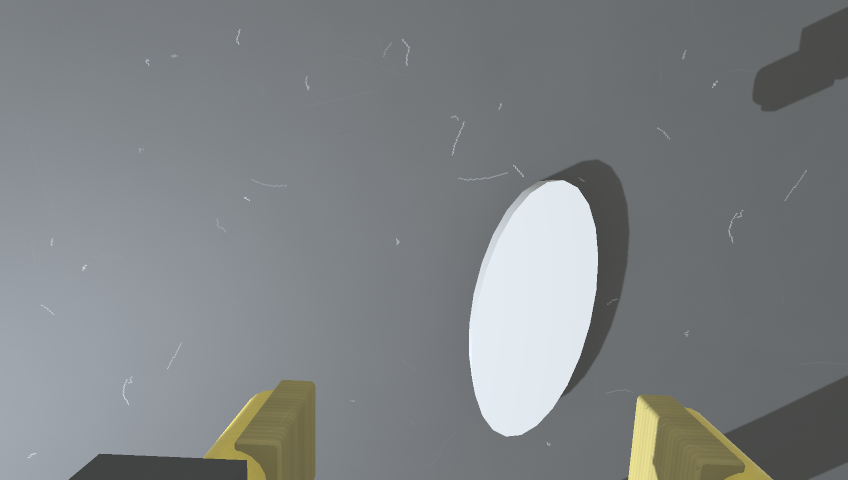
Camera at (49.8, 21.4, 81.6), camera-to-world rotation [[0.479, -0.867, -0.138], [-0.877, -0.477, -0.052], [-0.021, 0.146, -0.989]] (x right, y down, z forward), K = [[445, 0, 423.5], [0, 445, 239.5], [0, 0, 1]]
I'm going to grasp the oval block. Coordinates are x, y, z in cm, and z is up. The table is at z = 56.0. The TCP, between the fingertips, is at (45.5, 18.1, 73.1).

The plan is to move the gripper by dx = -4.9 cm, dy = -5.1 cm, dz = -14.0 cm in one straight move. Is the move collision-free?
Yes.
